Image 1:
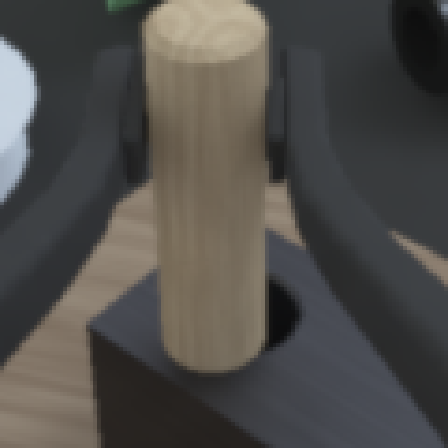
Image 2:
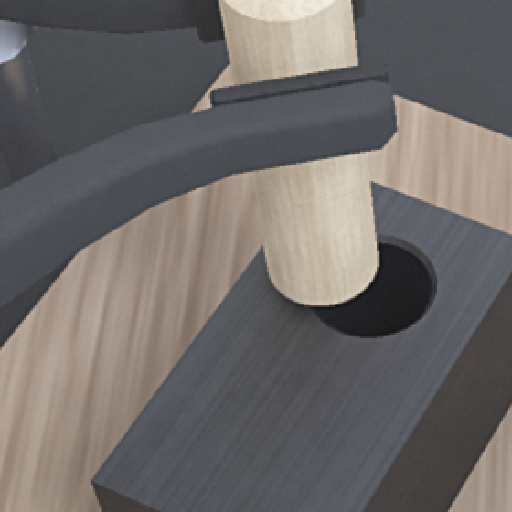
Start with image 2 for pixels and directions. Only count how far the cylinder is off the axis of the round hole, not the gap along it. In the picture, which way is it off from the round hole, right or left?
left
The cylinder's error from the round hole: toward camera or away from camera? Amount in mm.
Away from camera, 4 mm.
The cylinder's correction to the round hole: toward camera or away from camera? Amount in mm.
Toward camera, 4 mm.
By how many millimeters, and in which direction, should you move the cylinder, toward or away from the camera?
4 mm toward the camera
